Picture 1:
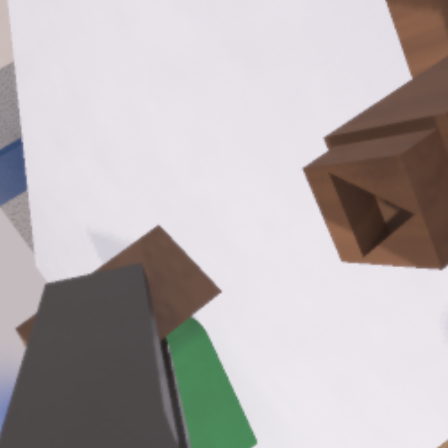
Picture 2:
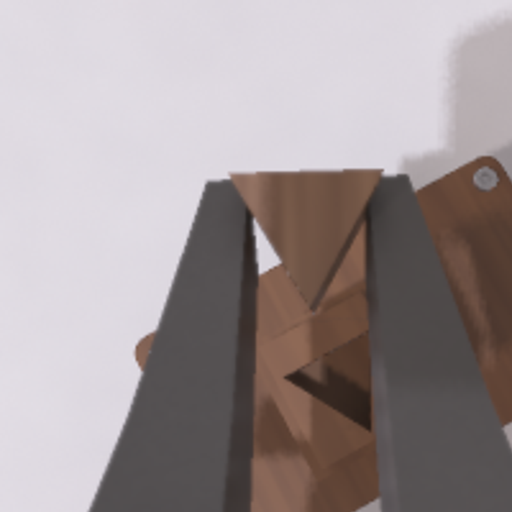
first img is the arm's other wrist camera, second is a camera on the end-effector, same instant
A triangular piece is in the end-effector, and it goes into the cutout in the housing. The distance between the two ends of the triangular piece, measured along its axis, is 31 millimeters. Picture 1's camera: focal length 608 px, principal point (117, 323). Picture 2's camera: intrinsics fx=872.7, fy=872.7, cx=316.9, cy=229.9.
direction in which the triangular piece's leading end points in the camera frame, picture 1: [0.76, -0.59, 0.27]
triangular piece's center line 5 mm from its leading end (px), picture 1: (164, 284)
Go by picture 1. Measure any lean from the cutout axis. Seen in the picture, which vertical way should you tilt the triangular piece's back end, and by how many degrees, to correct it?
Up, 3.1°
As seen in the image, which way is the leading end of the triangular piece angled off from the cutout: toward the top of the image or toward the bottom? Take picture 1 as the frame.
top
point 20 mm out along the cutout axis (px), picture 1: (275, 280)
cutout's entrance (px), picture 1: (367, 215)
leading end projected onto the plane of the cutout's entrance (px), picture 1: (291, 197)
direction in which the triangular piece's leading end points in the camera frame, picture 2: [0.01, 0.12, 0.99]
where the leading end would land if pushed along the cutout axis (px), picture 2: (313, 273)
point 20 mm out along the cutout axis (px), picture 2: (344, 375)
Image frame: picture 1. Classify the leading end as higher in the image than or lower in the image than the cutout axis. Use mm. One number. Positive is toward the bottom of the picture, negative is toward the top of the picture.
-10.2
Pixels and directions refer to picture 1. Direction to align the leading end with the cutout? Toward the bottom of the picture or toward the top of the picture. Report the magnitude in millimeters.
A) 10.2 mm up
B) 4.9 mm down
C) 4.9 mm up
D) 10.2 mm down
D
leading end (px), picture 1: (185, 268)
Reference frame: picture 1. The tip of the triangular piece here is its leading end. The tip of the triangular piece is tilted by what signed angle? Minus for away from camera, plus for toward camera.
-2.5°
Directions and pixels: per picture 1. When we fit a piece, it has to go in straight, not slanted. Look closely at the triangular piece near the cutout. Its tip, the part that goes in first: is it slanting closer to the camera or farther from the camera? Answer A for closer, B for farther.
B
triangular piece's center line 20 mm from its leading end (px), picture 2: (309, 228)
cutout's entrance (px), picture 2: (342, 378)
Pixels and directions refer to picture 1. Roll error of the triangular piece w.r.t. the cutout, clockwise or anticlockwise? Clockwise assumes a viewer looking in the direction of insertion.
clockwise
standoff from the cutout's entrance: 25.4 mm
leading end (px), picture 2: (311, 247)
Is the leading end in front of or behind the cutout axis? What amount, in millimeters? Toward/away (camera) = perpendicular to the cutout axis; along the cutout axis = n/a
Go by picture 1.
14.7 mm behind
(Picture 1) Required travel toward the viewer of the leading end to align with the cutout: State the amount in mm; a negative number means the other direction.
14.7
